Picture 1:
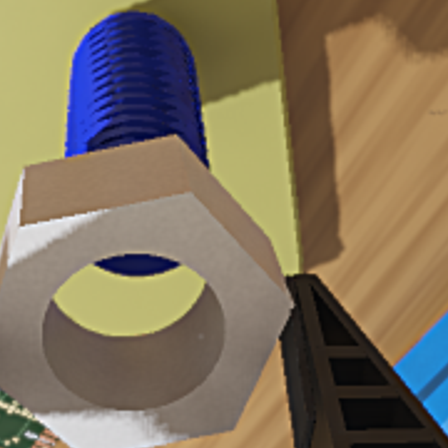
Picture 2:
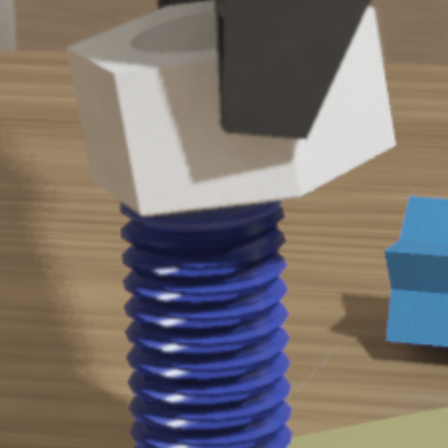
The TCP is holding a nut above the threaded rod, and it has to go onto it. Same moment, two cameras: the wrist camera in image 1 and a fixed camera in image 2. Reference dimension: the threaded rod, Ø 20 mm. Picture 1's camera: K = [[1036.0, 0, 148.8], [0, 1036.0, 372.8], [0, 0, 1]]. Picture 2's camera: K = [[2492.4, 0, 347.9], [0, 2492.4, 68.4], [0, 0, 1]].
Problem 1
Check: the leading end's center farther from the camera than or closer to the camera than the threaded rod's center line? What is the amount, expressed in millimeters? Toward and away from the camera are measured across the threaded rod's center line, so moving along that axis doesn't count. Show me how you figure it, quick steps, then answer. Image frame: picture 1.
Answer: Picture 1: leading end at (126, 266), threaded rod at (138, 218)
Picture 2: leading end at (242, 165), threaded rod at (201, 194)
Let g be the gap along the axis, d the offset away from picture 1's camera, and s the offset to the right in picture 1
s ≈ -1.7 mm
In picture 1 it looks 6.0 mm out along the axis: 0.53 g + 0.85 d + 0.01 s = 6.0
In picture 2 it looks 3.2 mm out along the axis: 0.95 g + 0.05 d + 0.3 s = 3.2
Solving: g = 3.7 mm, d = 4.8 mm
So: 4.8 mm farther

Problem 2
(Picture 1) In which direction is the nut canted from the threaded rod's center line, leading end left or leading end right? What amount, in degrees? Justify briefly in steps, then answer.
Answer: Leading end at (126, 266)
10 mm back along its center line: (130, 305)
If it were straight, that would be at (127, 314)
The difference has a component of 3.6 px right
At about 8.35 px/mm, that's 3.6 / 8.35 = 0.4 mm
Its tail end leans asin(0.4 / 10) = 2° that way, so its leading end points left
So: 2 deg left

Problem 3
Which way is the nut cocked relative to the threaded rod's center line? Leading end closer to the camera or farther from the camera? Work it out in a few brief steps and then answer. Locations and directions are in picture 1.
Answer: Leading end at (126, 266)
10 mm back along its center line: (130, 305)
If it were straight, that would be at (127, 314)
The difference has a component of 8.2 px closer to the camera
At about 6.66 px/mm, that's 8.2 / 6.66 = 1.2 mm
Its tail end leans asin(1.2 / 10) = 7° that way, so its leading end points farther from the camera
So: farther

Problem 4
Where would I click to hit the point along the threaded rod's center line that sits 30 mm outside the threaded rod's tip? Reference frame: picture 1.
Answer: (143, 372)

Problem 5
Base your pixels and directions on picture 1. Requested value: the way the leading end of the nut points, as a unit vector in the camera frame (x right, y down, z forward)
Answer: [-0.07, -0.55, 0.83]

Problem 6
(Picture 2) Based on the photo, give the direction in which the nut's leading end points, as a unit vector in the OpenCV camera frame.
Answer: [0.16, 0.96, 0.24]

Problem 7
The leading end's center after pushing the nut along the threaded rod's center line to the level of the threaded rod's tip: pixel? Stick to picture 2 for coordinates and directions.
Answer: (243, 195)

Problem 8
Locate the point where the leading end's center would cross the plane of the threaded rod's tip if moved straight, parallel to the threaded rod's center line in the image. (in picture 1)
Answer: (126, 250)

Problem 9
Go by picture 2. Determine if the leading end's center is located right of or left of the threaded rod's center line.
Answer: right

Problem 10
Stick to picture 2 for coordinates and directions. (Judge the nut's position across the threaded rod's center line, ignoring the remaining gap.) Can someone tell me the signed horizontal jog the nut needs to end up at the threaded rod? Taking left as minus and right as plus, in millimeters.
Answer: -5.1 mm

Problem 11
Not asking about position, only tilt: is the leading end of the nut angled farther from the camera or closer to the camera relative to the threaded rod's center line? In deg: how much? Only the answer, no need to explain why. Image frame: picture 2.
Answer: 1 deg closer

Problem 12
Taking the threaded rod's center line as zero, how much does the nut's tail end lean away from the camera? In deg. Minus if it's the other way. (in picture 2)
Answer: 1
